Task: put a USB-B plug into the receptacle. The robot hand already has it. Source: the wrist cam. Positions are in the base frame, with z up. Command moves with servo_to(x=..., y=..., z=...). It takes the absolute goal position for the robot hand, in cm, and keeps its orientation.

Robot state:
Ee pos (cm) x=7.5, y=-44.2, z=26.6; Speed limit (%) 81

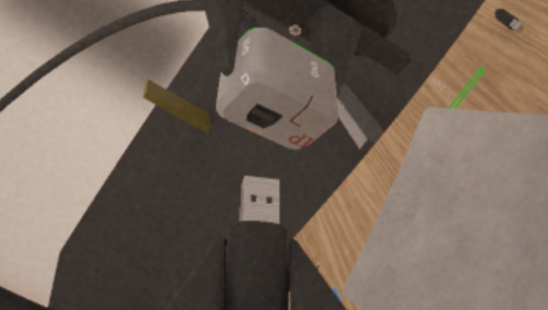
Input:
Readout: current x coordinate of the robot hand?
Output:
7.5 cm
